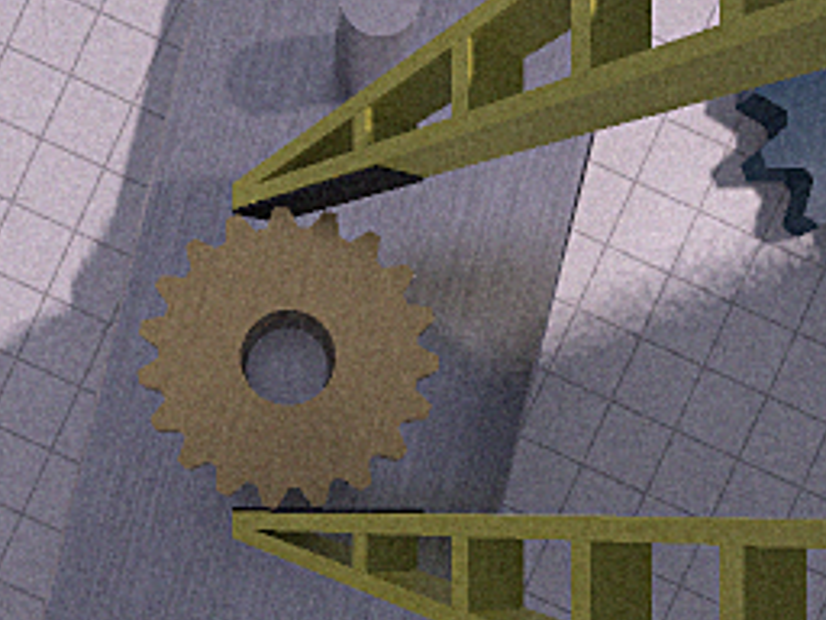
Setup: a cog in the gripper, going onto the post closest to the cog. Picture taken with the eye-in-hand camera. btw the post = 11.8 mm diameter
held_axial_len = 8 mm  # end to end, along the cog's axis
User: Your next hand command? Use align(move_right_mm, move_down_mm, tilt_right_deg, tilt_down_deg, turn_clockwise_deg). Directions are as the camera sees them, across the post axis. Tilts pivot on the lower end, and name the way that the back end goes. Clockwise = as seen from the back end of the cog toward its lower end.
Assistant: align(-0.1, 0.3, 0, 0, 0)

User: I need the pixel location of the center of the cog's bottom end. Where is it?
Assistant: [288, 364]

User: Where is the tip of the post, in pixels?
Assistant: [287, 368]

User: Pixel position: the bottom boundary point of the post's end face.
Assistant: [287, 408]

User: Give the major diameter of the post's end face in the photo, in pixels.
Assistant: 81

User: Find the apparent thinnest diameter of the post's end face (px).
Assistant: 80

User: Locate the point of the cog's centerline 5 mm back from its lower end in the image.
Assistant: [288, 360]

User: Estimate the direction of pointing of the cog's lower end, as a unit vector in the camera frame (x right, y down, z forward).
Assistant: [0.01, 0.00, 1.00]

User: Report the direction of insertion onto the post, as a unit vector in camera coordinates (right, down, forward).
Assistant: [0.00, 0.00, 1.00]

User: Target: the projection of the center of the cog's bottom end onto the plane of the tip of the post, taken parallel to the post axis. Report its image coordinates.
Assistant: [288, 366]

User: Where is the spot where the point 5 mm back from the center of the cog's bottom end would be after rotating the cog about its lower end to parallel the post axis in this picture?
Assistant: [288, 360]
